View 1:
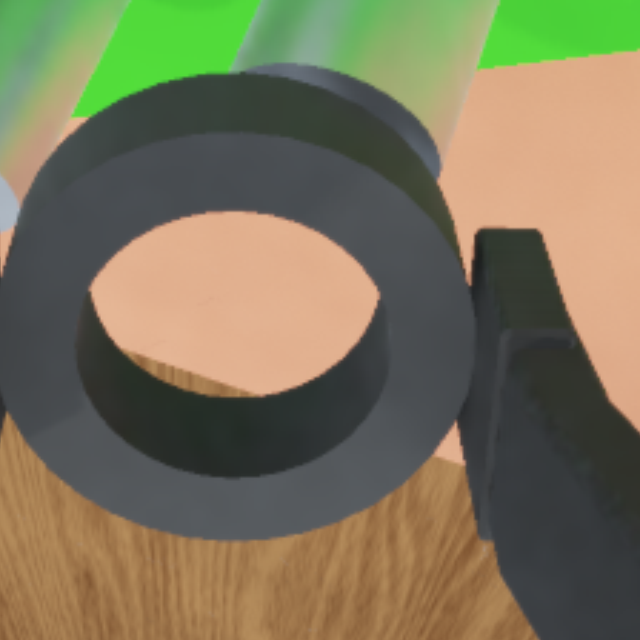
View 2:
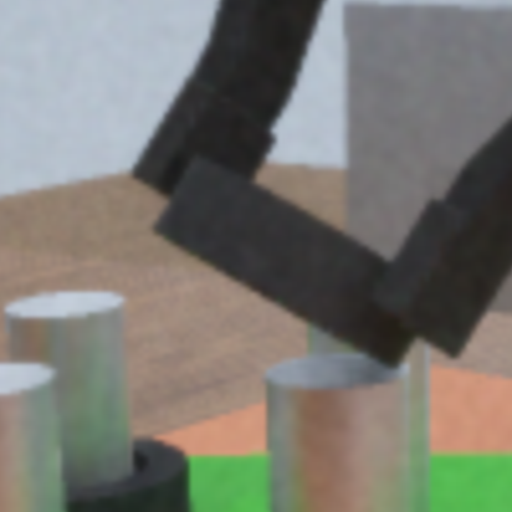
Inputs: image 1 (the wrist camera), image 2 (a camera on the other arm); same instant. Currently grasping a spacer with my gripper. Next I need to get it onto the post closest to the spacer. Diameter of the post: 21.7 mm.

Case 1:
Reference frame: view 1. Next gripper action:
Tilt the spacer's rear end 11° left and 33° away from the camera, pivoting on its leading end. Move the spacer 3.2 mm right and 9.1 mm toward the camera. Then guide it straight on.
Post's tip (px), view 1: [326, 140]
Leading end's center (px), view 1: [235, 276]
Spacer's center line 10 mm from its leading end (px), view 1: [233, 335]
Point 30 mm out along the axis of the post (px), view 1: [214, 426]
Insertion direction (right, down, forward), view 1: [0.33, -0.78, 0.53]
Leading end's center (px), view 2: [273, 300]
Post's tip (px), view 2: [337, 370]
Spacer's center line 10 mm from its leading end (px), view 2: [309, 241]
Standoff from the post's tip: 11.8 mm
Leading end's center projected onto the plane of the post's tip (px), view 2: [276, 378]
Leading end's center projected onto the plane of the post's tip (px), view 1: [276, 176]

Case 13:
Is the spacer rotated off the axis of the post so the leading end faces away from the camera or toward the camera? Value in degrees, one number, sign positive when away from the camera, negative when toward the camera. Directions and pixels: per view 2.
-14

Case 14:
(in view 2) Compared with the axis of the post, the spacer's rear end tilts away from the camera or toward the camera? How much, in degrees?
Away, 14°
